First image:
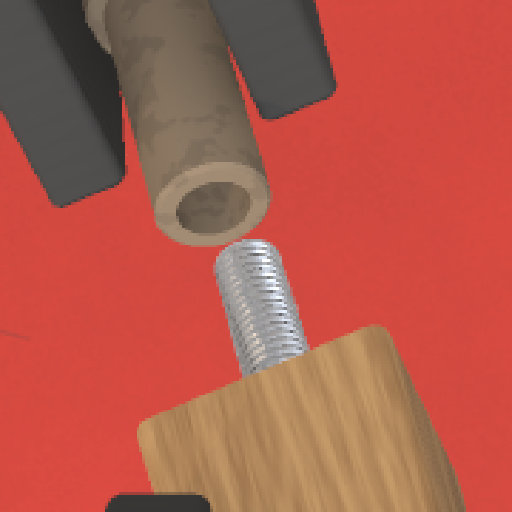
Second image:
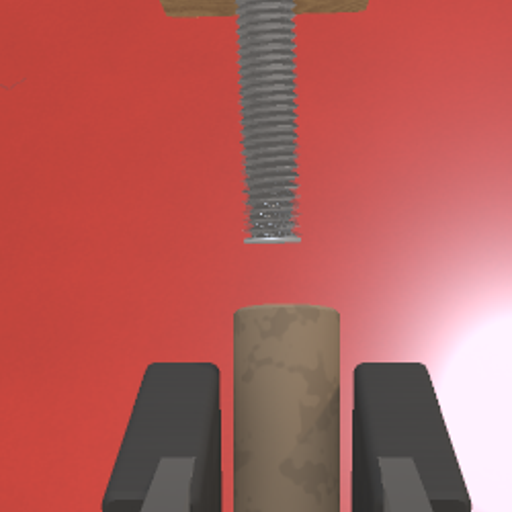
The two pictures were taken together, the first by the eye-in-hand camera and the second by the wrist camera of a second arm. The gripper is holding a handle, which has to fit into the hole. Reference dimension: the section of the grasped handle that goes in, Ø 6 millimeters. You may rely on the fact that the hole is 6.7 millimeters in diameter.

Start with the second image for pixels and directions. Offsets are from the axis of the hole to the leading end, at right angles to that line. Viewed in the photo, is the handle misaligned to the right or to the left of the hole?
Left

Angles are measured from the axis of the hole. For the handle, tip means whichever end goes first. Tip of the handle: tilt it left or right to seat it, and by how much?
Left by 2°

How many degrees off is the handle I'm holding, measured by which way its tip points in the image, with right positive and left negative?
2°

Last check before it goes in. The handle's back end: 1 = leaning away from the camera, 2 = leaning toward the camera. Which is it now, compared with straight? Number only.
2

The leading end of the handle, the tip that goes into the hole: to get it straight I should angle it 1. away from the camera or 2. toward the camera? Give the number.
2
